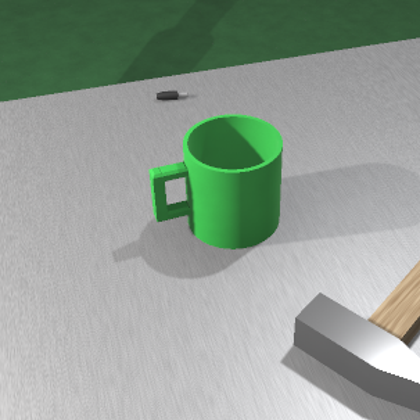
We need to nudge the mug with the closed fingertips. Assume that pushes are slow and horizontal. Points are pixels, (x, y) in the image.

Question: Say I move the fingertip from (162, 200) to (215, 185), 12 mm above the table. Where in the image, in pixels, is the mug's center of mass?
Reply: (226, 188)

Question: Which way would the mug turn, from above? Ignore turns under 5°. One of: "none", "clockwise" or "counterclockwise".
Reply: clockwise
